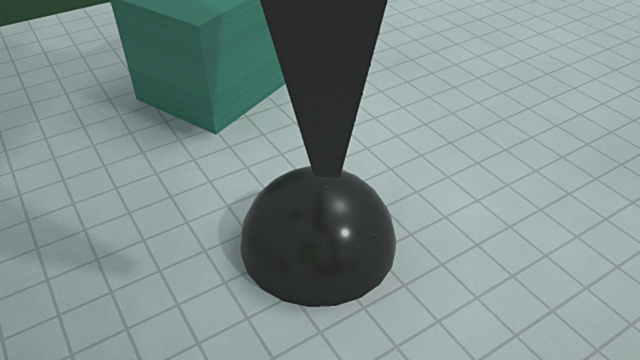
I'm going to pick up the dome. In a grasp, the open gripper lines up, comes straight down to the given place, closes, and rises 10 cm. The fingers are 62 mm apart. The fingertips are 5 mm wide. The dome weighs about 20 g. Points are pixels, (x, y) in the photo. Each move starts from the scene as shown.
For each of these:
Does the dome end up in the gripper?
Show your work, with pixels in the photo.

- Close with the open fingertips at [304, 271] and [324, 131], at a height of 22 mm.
Way in: clear.
The fingers overlap it by 3 mm from their tips.
They meet a corner or a slope.
That's too steep for friction to hold.
Answer: No

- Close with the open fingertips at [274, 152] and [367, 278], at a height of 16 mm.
Way in: clear.
The fingers overlap it by 9 mm from their tips.
They meet a corner or a slope.
That's too steep for friction to hold.
Answer: No
